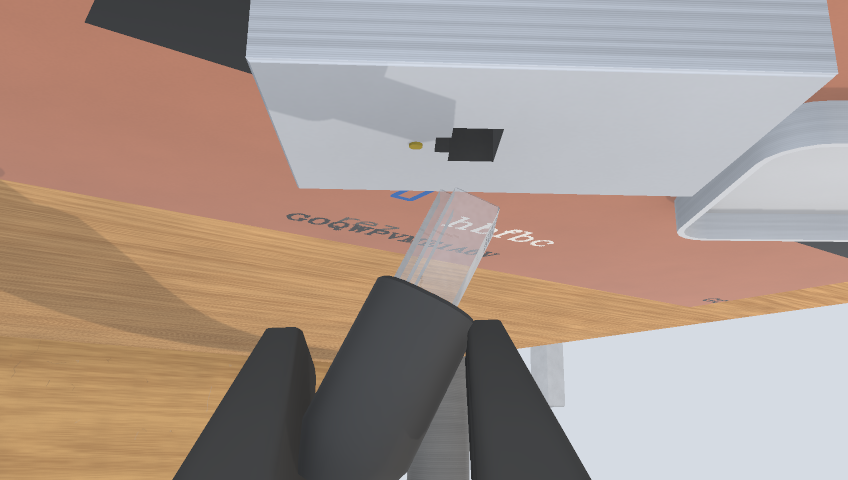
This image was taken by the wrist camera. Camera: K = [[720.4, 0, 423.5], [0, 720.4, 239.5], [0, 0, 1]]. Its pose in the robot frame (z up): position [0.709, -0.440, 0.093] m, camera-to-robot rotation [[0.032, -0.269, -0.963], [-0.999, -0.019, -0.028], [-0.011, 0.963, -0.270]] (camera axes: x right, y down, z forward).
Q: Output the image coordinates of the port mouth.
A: (474, 145)

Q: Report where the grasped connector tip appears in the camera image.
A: (475, 210)

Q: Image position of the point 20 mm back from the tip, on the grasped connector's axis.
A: (411, 337)

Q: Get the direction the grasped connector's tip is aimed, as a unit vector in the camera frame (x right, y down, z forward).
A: [0.45, -0.85, 0.26]

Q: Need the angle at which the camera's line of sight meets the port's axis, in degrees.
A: 67

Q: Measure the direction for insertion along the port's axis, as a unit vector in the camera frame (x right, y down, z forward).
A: [0.01, -0.96, 0.27]

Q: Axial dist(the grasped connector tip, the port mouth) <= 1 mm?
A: no

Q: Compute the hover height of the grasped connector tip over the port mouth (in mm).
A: 10.2

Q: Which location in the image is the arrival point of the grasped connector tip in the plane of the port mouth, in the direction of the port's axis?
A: (475, 143)

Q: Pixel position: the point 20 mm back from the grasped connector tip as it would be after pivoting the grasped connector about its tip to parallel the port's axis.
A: (477, 353)

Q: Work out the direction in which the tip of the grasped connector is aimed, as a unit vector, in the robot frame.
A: [0.00, -0.44, -0.90]

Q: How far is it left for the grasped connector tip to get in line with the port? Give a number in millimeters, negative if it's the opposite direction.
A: 0.1

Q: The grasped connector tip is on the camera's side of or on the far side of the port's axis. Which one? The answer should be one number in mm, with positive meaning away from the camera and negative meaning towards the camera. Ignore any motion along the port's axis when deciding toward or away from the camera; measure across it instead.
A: -0.8

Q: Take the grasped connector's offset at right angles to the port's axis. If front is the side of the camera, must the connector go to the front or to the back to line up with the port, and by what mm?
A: To the back, 0.8 mm.

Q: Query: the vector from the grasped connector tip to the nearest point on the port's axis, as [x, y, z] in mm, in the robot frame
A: [-0.8, 0.0, 0.0]

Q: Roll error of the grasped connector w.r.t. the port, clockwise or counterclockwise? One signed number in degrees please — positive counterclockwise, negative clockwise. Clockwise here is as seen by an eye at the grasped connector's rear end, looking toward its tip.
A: 3

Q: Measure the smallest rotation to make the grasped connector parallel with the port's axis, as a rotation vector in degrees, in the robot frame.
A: [26, 0, 0]

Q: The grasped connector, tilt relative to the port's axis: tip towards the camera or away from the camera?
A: away

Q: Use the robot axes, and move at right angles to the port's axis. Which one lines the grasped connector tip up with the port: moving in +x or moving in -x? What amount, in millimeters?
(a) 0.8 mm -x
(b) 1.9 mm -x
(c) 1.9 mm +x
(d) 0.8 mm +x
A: a

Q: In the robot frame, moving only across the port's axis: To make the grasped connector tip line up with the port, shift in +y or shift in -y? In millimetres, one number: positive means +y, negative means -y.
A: 0.0

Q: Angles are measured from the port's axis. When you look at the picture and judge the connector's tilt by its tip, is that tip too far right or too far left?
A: The tip is too far right.

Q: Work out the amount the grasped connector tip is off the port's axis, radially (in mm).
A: 0.8
